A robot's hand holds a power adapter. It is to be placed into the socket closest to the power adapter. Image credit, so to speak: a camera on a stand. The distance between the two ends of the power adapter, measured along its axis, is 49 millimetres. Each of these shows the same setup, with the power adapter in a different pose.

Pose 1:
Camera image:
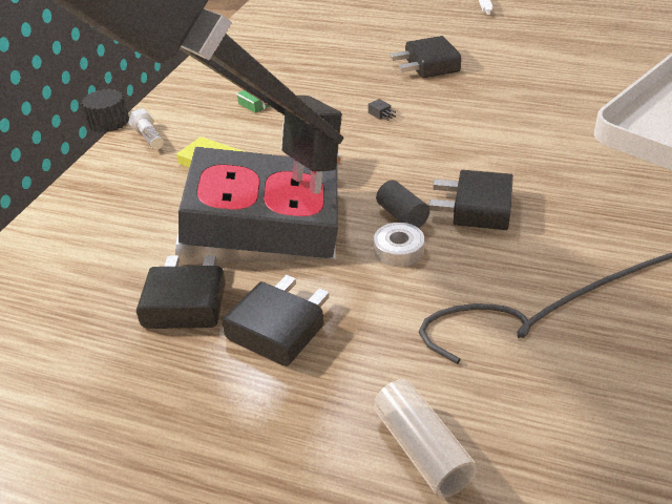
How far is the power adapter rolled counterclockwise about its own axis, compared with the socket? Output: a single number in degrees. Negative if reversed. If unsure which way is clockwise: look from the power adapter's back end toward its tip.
+28

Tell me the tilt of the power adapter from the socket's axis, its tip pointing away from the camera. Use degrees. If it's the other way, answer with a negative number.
-16
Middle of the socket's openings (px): [294, 192]
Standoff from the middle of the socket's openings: 5.2 mm

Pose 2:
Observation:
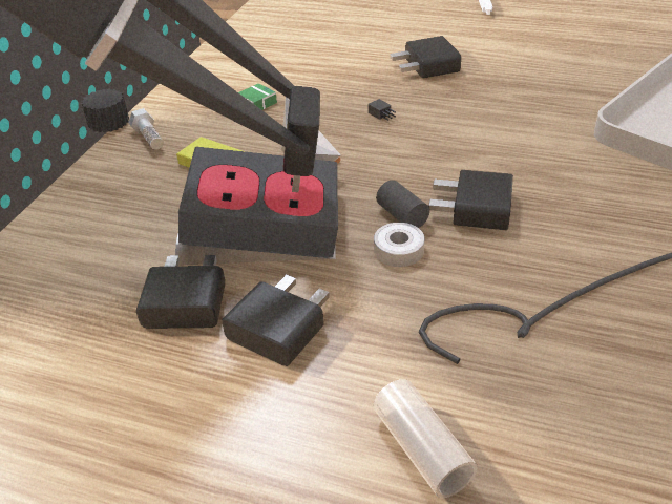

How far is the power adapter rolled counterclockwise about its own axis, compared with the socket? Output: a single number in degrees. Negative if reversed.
0

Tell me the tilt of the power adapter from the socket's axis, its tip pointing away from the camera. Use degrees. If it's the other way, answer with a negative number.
0
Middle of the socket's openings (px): [294, 192]
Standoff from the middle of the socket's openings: 10.2 mm

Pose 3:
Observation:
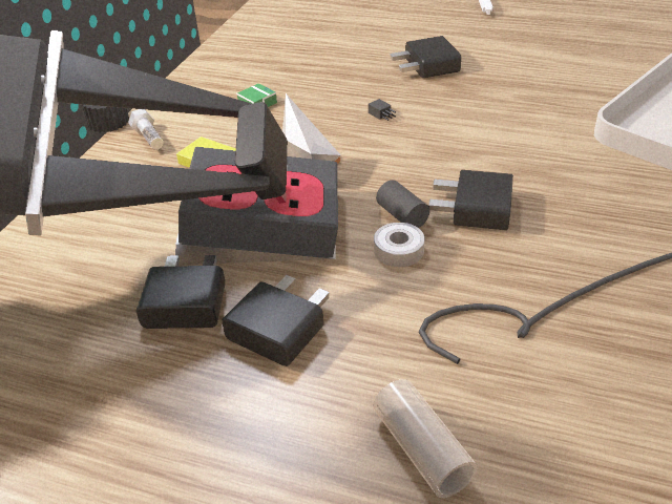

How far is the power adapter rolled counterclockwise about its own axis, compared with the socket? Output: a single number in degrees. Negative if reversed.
-2

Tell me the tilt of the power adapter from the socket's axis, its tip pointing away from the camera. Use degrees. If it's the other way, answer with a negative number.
+22
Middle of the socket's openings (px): [294, 192]
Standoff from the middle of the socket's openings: 6.3 mm

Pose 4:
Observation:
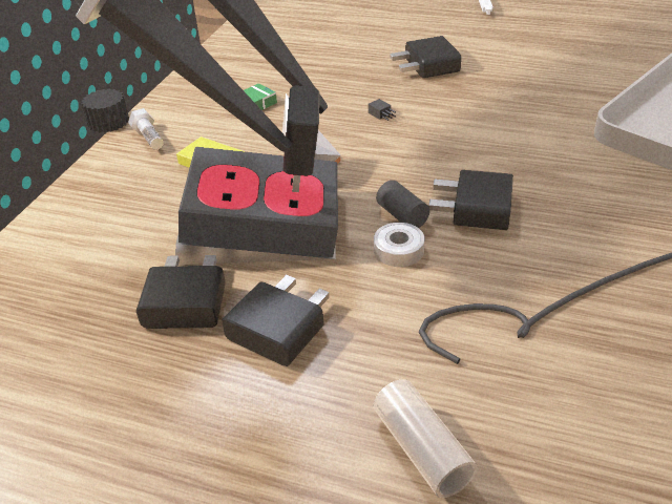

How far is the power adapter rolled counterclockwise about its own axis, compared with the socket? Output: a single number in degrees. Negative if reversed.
0

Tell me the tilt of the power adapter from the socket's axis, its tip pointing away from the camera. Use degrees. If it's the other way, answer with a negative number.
0
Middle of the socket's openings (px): [294, 192]
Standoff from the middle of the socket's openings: 10.4 mm
